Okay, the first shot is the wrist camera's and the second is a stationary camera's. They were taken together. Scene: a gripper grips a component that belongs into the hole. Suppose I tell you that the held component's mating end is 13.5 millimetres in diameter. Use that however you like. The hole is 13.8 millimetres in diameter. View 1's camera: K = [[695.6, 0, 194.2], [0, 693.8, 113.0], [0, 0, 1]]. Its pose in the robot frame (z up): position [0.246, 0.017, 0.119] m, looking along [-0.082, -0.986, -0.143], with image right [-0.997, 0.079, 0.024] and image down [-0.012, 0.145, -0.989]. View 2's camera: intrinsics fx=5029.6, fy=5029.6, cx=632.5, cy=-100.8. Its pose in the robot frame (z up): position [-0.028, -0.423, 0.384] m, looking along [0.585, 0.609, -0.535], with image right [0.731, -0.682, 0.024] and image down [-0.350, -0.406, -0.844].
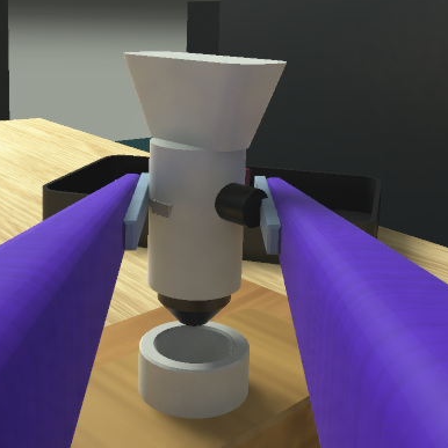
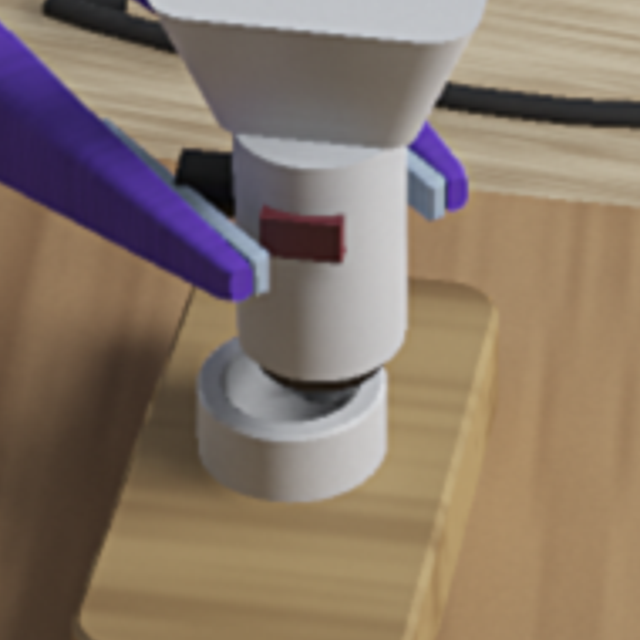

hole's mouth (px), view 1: (194, 342)
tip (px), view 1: (193, 319)
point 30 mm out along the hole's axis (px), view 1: (198, 179)
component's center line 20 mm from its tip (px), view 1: (196, 215)
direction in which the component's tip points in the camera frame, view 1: [-0.02, 0.99, 0.14]
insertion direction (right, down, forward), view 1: [-0.02, 0.99, 0.14]
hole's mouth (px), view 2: (291, 379)
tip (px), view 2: (321, 387)
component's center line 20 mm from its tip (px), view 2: (319, 230)
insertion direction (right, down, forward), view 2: [-0.02, 0.84, 0.54]
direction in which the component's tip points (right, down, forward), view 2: [-0.02, 0.84, 0.54]
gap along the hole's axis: 2.0 mm
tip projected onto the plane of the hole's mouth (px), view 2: (321, 402)
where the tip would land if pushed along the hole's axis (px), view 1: (193, 330)
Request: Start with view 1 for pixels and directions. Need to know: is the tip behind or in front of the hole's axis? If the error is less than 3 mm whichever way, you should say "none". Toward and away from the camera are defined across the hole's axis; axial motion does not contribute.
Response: behind
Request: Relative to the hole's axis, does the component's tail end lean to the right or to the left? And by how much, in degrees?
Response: 0°
